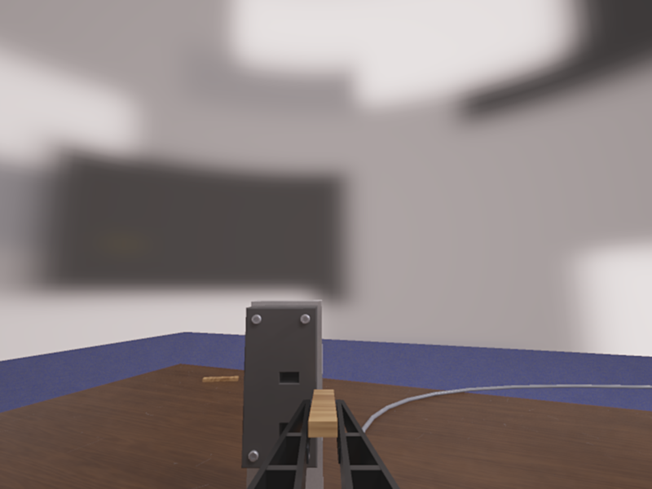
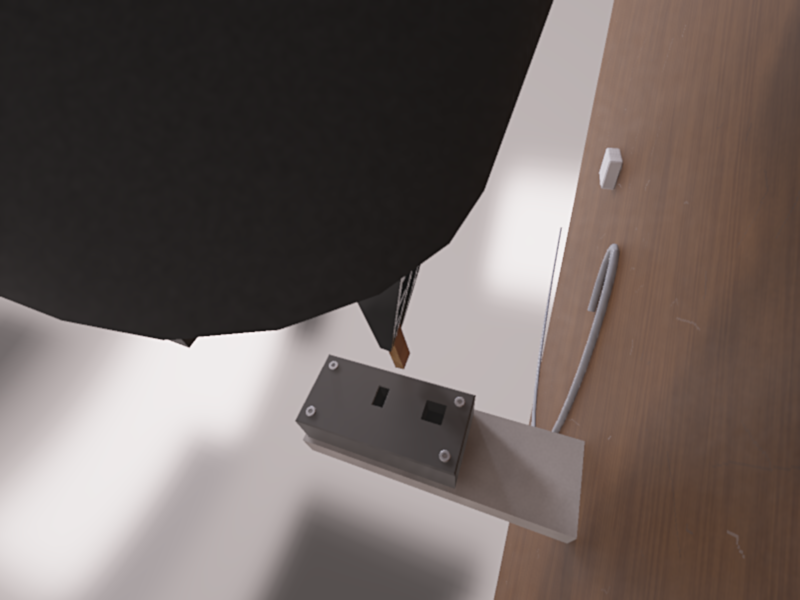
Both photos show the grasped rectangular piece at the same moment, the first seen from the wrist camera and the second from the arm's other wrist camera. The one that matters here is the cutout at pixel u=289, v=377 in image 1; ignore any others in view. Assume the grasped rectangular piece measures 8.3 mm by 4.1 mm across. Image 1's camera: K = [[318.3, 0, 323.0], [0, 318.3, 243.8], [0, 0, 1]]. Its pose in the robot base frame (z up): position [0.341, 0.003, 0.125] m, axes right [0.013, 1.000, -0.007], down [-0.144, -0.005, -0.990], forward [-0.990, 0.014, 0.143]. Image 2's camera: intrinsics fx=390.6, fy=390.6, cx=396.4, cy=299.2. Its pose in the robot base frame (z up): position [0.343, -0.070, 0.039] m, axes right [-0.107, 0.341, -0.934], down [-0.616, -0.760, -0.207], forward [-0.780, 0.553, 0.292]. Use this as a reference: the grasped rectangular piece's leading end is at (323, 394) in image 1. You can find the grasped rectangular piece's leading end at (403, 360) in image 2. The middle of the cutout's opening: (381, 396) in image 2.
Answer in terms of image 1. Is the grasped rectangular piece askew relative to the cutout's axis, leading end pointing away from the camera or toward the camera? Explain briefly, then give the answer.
If it were straight, the grasped rectangular piece would be seen about 17° from end-on
It's seen about 11° from end-on
Its back end leans 17 - 11 = 6° toward the camera, so its leading end points away from the camera
Answer: away

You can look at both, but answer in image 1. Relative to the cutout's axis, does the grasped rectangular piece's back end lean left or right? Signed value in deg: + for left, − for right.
1

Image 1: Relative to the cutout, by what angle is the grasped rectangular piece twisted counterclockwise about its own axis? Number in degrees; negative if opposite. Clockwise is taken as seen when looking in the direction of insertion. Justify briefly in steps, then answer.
Across its leading end, its midline runs from (314, 394) to (333, 394)
Matched to the cutout, that would run from (314, 394) to (333, 394)
So it's rolled about 0°
Answer: 0

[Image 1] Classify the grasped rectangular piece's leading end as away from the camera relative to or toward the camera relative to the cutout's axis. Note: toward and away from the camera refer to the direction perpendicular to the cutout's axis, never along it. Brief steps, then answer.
Image 1: leading end at (323, 394), cutout at (289, 377)
Image 2: leading end at (403, 360), cutout at (381, 396)
Let g be the gap along the axis, d the offset away from image 1's camera, and s the offset to the right in image 1
s ≈ 16.6 mm
In image 1 it looks 0.8 mm out along the axis: 0.27 g + 0.95 d - 0.19 s = 0.8
In image 2 it looks 11.0 mm out along the axis: 0.42 g - 0.7 d + 0.58 s = 11.0
Solving: g = 6.9 mm, d = 2.2 mm
Answer: away
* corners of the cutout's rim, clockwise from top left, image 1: (279, 372), (299, 372), (299, 383), (279, 383)
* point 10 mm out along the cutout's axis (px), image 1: (286, 384)
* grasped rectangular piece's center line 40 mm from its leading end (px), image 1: (323, 421)
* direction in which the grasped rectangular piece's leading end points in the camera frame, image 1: [0.01, 0.25, 0.97]
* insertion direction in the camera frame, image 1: [0.00, 0.14, 0.99]
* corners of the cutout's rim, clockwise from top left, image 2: (379, 385), (389, 388), (382, 407), (372, 404)
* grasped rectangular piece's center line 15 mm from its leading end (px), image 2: (395, 341)
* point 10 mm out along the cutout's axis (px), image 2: (377, 386)
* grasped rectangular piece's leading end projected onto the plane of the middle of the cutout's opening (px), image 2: (404, 367)
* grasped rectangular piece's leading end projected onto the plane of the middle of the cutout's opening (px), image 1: (323, 389)
